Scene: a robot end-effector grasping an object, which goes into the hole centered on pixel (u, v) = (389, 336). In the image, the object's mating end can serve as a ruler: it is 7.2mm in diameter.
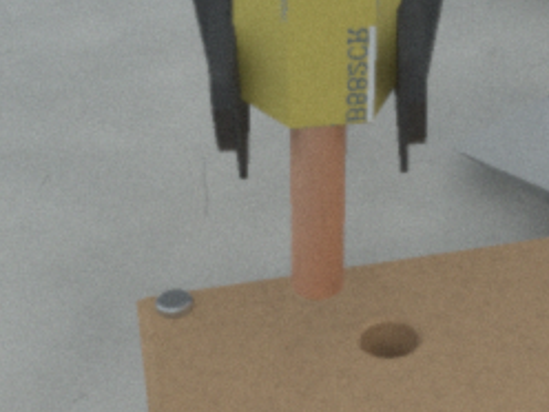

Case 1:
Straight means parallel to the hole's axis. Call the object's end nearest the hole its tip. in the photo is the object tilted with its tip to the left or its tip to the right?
left
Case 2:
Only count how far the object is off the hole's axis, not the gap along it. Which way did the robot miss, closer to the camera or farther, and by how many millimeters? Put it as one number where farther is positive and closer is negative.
+3 mm
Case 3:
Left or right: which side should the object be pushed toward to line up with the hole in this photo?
right
